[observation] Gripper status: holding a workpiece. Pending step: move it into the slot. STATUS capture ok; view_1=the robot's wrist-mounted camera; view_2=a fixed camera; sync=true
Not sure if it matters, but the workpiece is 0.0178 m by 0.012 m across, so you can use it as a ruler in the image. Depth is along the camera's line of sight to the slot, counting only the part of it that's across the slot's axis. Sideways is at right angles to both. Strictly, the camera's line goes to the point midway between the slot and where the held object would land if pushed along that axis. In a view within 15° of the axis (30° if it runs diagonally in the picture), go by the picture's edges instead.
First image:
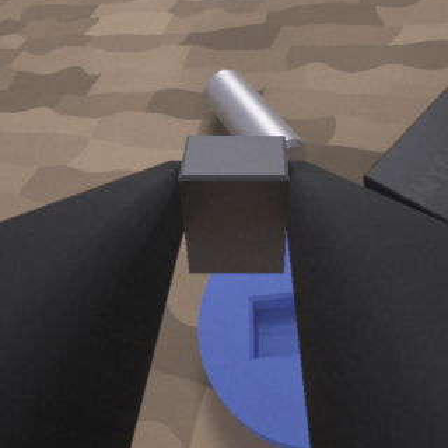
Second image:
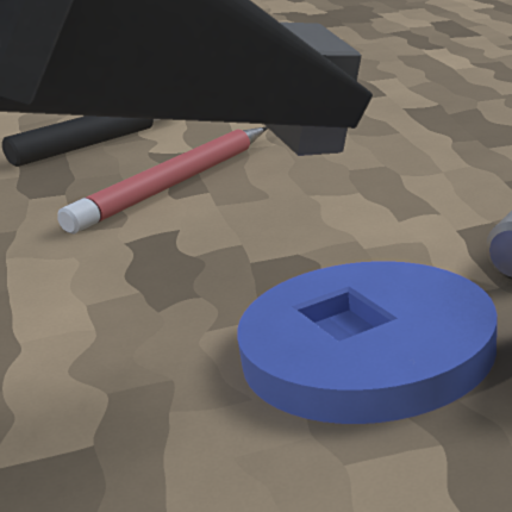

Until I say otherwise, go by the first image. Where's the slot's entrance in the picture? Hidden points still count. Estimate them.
(291, 322)
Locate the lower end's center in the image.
(237, 250)
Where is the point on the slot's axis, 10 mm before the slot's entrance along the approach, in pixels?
(285, 306)
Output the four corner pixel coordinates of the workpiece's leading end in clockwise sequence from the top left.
(198, 230), (278, 230), (280, 272), (193, 272)
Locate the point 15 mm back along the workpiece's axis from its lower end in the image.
(236, 194)
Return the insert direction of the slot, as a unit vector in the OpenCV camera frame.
[0.22, 0.69, 0.69]
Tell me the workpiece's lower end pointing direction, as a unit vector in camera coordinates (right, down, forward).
[0.00, 0.81, 0.58]
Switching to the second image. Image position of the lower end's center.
(301, 138)
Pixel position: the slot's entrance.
(343, 312)
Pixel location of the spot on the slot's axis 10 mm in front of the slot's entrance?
(340, 278)
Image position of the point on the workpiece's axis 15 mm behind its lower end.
(311, 76)
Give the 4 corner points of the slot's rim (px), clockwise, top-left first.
(296, 306), (347, 288), (392, 318), (339, 338)
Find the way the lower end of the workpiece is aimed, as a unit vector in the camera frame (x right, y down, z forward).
[-0.25, 0.81, 0.54]
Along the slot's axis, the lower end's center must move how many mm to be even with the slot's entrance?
47 mm
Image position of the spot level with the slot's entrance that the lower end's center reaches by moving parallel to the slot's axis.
(320, 313)
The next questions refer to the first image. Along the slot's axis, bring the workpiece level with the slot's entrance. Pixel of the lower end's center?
(280, 342)
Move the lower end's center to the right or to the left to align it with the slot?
Right
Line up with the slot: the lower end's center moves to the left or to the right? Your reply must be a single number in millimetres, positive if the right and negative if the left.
+5
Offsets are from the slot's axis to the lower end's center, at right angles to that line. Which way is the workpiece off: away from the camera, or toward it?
toward
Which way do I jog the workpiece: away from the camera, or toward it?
away
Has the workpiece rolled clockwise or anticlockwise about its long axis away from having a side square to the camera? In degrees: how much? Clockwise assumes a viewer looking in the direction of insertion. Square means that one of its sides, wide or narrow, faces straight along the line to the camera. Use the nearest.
3° clockwise
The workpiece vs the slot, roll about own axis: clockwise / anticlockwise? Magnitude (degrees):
0°
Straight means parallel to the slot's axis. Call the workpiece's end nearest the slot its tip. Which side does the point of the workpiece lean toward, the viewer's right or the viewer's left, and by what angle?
The viewer's left, 15°
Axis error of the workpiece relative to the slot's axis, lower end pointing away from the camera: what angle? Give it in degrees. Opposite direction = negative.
-5
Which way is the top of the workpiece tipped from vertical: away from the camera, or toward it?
away
